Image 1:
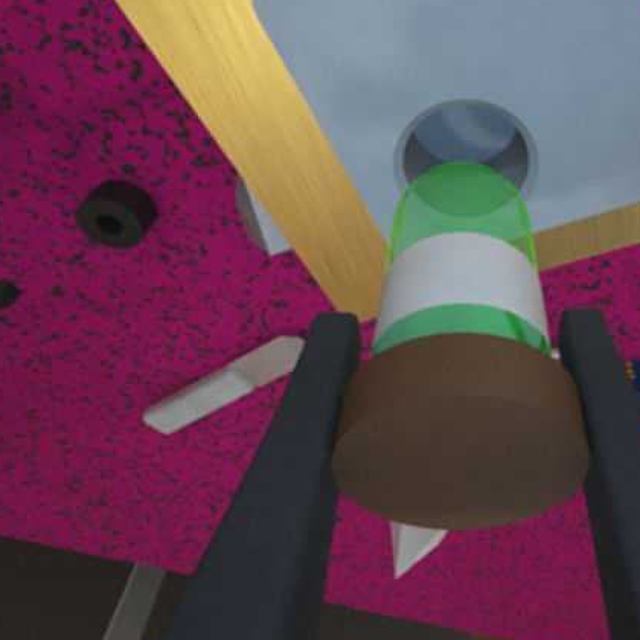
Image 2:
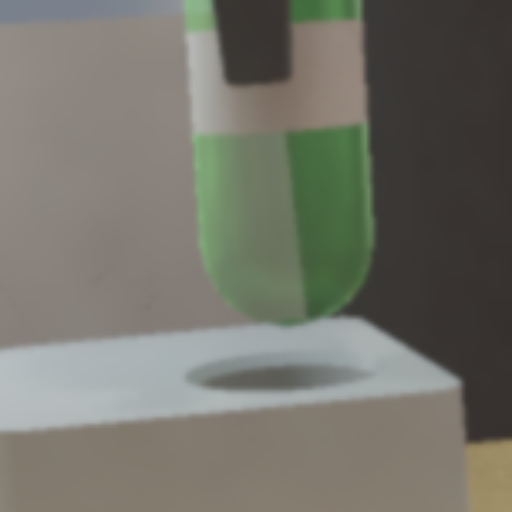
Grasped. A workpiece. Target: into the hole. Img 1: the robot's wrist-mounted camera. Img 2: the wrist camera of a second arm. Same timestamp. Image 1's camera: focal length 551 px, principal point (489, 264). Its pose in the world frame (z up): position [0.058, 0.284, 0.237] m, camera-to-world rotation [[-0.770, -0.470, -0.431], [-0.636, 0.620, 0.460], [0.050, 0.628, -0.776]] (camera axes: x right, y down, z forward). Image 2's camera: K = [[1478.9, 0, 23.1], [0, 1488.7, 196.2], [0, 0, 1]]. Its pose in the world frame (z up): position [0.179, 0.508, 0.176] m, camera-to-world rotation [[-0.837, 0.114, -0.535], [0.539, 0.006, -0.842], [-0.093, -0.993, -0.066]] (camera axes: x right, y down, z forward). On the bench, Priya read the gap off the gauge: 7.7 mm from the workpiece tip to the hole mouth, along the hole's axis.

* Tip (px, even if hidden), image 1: (461, 194)
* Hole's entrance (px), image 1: (466, 169)
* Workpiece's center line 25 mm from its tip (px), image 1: (461, 271)
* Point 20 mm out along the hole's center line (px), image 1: (468, 220)
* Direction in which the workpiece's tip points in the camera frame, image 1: [-0.04, -0.65, 0.76]
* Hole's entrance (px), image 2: (284, 370)
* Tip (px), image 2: (290, 323)
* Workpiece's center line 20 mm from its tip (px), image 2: (283, 198)
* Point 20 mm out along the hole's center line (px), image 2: (274, 246)
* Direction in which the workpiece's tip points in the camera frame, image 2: [0.07, 0.99, 0.09]
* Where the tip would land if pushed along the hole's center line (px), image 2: (294, 371)
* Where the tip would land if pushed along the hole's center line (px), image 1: (461, 176)
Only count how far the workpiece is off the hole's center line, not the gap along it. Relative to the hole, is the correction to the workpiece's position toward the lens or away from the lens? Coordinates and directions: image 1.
Toward the lens
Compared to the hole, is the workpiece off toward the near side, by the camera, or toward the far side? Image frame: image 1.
Toward the far side, 1.7 mm.
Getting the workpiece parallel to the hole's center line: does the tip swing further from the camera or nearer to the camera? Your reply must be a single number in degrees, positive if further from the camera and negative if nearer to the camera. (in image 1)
1
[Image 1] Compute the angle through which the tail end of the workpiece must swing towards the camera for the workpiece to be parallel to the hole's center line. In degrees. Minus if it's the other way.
1
